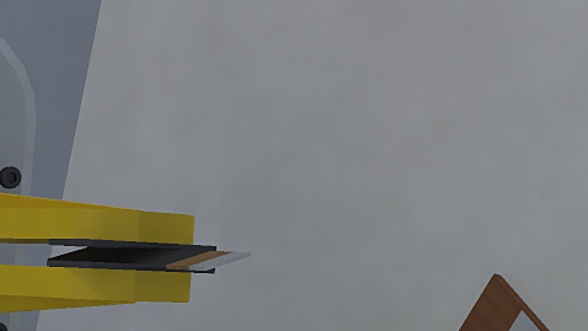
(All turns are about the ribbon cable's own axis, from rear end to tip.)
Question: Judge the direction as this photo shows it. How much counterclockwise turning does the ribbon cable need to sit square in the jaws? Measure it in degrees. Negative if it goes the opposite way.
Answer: -17
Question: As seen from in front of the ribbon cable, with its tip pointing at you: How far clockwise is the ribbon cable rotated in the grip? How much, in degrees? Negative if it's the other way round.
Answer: -17
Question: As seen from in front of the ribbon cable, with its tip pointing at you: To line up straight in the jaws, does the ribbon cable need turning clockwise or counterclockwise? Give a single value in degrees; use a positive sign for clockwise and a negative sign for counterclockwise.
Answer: 17
